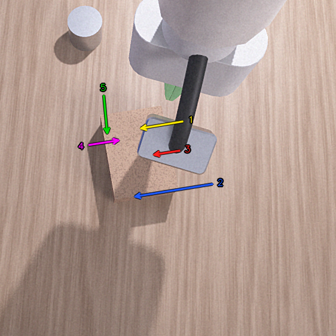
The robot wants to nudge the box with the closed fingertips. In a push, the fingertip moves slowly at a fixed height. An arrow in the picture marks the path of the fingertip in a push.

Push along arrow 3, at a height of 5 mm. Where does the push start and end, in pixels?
From (179, 150) to (154, 154)

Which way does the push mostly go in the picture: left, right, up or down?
left

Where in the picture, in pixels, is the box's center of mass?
(137, 154)

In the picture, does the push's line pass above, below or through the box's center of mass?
Through it

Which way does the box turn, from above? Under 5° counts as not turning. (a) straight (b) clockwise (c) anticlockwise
a
